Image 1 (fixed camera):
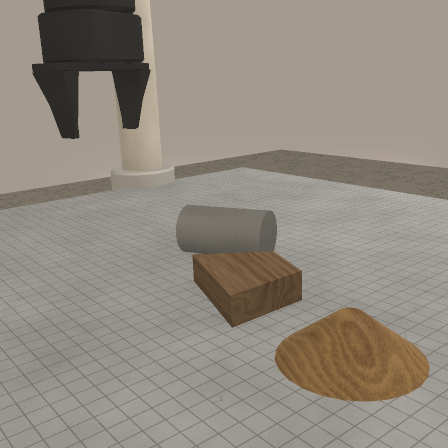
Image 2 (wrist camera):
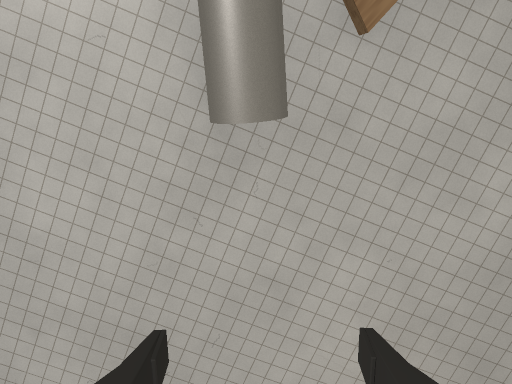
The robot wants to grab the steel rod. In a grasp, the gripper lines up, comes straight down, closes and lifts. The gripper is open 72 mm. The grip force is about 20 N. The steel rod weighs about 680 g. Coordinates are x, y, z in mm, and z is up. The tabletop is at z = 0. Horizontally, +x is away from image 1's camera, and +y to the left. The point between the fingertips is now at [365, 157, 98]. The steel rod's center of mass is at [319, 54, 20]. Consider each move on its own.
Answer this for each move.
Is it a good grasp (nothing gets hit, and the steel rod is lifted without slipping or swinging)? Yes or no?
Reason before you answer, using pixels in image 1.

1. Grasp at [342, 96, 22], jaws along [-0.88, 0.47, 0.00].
Open fingertips: [152, 234] and [198, 213]
Their height above the table: 22 mm
Way in: clear.
Between the pads: nothing. They close 4 mm to the side of it.
Answer: No

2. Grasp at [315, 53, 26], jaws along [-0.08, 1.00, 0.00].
Open fingertips: [182, 228] and [272, 223]
Their height above the table: 26 mm
Way in: a finger hits the steel rod at [273, 212].
Answer: No
